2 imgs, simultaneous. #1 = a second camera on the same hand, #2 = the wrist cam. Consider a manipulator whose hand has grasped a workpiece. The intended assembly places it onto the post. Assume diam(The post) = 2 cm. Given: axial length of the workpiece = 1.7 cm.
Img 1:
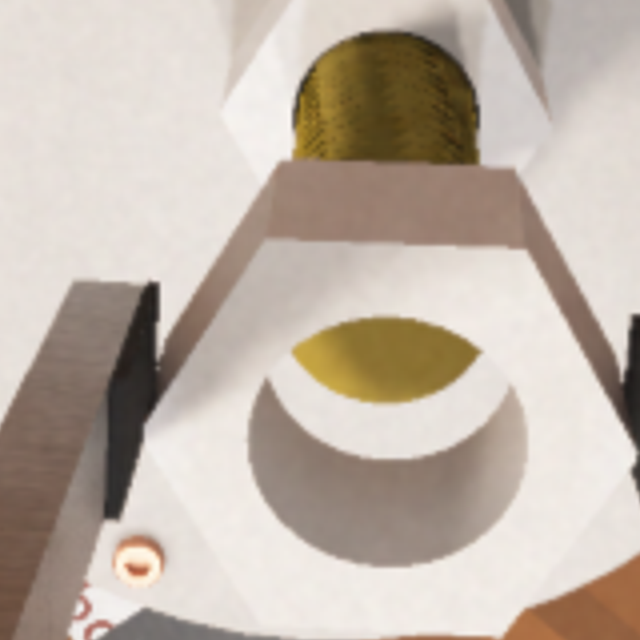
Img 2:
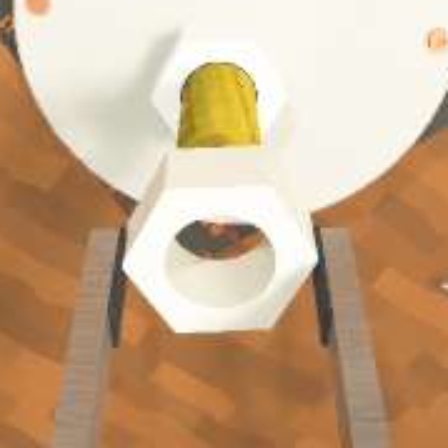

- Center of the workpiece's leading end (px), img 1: (389, 346)
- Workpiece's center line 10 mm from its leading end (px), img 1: (388, 402)
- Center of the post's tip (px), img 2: (219, 171)
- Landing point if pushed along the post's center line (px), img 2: (218, 187)
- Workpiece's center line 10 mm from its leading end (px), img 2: (219, 243)
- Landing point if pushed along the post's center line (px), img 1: (389, 272)
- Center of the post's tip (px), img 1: (385, 312)

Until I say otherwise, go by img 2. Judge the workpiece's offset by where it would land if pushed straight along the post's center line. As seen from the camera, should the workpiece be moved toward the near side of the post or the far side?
near

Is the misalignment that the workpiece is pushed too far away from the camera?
Yes
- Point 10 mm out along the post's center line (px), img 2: (219, 191)
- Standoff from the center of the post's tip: 14 mm
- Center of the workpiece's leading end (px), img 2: (218, 217)
